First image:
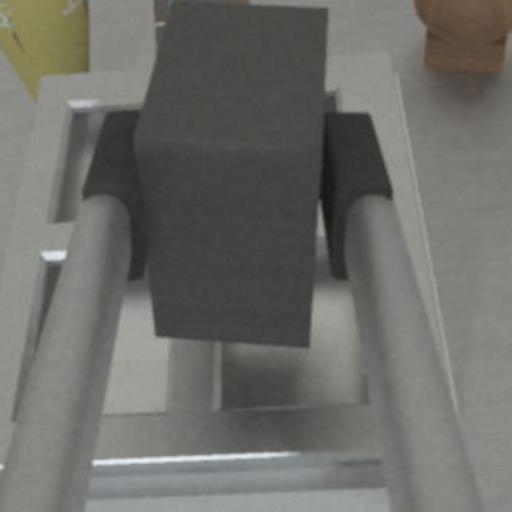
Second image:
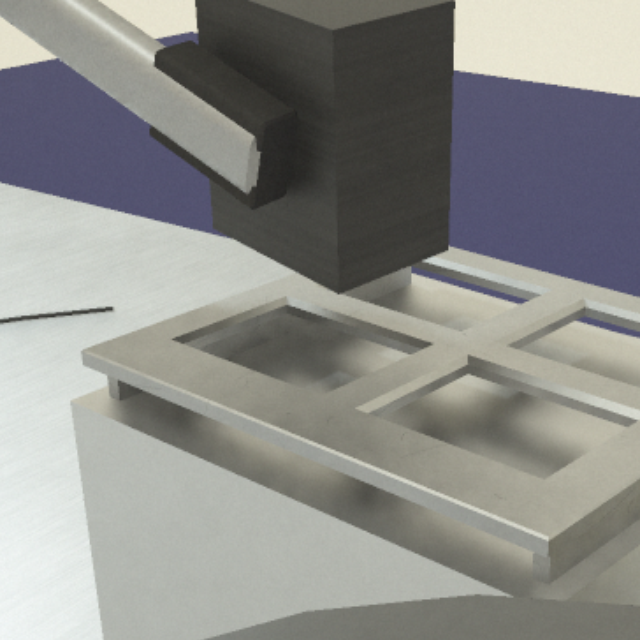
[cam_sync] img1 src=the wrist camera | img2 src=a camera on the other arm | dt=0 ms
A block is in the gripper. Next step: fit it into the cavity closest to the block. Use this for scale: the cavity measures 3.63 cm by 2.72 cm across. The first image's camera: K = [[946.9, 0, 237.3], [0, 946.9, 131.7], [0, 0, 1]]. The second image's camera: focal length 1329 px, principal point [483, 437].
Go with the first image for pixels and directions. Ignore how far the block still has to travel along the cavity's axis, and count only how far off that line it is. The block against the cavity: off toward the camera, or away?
away
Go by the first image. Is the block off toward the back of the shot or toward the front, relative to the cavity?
Toward the back
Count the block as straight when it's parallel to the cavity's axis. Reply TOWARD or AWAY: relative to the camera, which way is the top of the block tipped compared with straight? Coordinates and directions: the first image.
AWAY
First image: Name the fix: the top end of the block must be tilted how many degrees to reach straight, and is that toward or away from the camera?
5 degrees toward the camera
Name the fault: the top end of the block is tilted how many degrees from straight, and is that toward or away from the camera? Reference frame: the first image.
5 degrees away from the camera
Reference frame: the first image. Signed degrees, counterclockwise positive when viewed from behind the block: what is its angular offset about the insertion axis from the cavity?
-6
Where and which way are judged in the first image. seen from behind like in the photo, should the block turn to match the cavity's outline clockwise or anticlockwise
anticlockwise
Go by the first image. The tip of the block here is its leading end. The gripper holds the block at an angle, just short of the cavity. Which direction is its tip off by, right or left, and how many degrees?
Left, 5 degrees
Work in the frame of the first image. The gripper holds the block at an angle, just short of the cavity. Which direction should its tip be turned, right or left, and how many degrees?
Right, 5 degrees
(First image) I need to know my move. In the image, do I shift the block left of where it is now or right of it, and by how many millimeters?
Right of it, 7.9 mm
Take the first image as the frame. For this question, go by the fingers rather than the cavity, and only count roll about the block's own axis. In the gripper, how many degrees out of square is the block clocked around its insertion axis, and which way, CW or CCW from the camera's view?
6° CW
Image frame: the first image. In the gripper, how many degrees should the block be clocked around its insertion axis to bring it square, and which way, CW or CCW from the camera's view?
6° CCW
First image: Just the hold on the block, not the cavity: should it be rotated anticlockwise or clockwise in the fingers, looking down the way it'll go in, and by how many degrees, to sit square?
Anticlockwise, 6°
